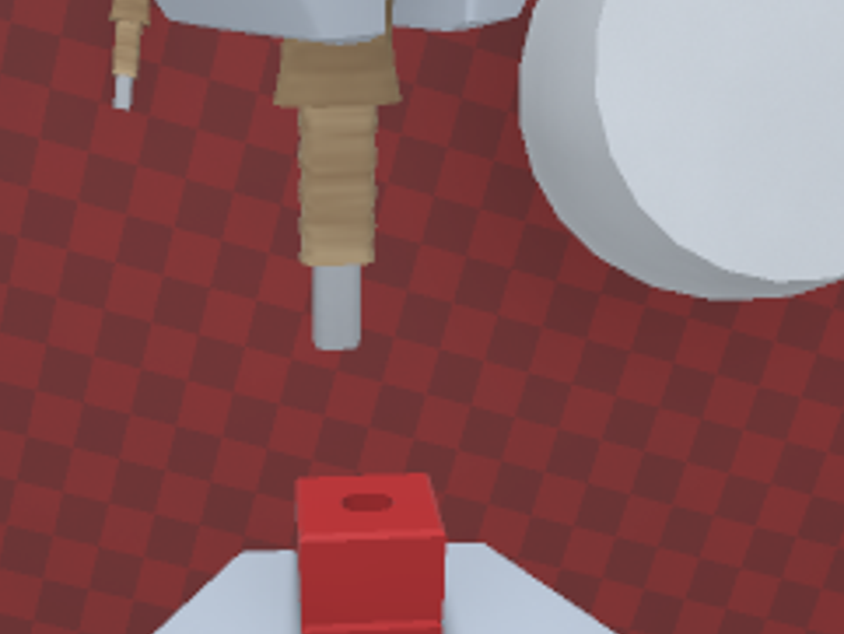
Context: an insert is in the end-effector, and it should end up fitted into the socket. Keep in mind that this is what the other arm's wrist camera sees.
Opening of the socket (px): (367, 502)
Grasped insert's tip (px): (337, 344)
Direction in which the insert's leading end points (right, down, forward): [0.01, 0.88, 0.48]
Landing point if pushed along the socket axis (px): (338, 467)
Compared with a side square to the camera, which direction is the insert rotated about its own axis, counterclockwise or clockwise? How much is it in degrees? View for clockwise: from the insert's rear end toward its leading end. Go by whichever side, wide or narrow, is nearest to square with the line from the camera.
Can't tell exactly from this view: probably between 2° counterclockwise and 38° counterclockwise. A closer look or another angle would help.
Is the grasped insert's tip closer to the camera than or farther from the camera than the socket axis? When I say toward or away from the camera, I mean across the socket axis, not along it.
Farther
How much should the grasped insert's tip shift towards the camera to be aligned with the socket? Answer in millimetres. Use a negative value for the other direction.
6
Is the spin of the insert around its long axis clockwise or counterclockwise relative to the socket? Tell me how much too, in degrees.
Hard to tell from this view: probably between 22° clockwise and 14° counterclockwise. A closer look or another angle would help.
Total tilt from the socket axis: 1°
